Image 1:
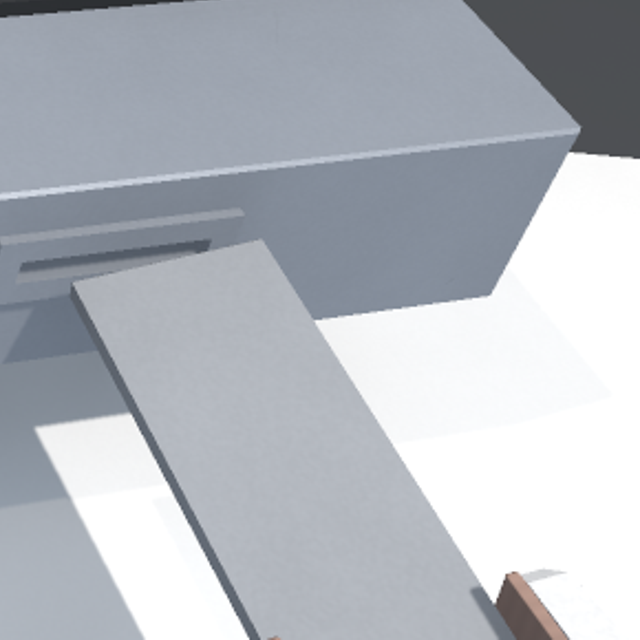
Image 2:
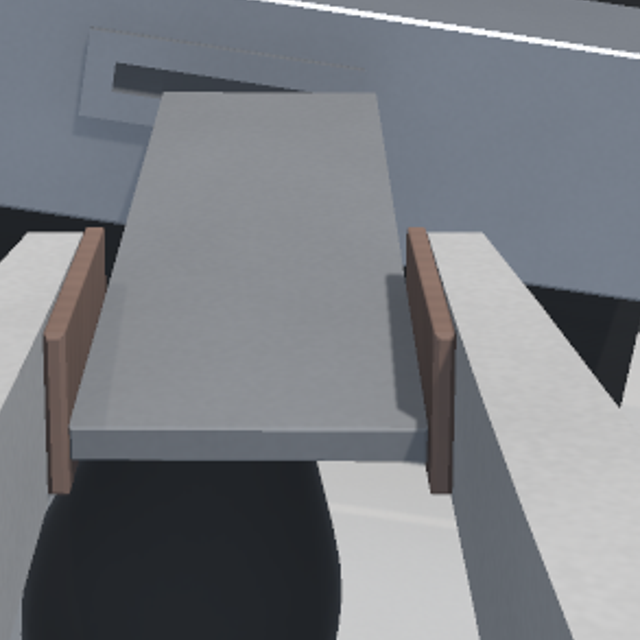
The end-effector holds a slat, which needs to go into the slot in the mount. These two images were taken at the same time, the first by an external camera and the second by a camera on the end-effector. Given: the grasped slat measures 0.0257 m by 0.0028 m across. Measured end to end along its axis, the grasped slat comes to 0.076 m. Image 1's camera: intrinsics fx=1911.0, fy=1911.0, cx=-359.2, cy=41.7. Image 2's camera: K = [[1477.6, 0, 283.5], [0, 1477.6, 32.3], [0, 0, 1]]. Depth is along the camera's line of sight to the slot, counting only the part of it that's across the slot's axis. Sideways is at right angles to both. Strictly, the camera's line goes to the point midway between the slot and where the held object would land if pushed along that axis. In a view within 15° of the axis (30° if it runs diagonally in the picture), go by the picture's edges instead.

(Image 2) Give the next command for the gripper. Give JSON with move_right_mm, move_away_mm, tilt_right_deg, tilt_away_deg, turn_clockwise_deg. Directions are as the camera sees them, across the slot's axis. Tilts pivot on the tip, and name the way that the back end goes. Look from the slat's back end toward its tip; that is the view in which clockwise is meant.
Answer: {"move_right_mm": -5.9, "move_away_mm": 0.0, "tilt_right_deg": 1, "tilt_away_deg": -3, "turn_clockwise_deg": 9}
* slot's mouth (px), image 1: (114, 261)
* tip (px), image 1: (165, 266)
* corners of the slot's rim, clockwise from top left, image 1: (21, 262), (212, 238), (203, 259), (15, 283)
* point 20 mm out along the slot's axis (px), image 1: (187, 380)
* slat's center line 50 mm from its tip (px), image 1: (366, 613)
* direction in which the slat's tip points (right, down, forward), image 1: [-0.24, -0.67, 0.71]
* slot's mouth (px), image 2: (221, 93)
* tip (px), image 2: (269, 102)
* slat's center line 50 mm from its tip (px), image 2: (258, 283)
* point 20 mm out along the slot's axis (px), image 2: (214, 142)
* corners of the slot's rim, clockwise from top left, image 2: (115, 62), (331, 95), (326, 124), (111, 91)
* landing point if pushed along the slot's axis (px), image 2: (269, 97)
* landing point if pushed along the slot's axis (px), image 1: (157, 253)
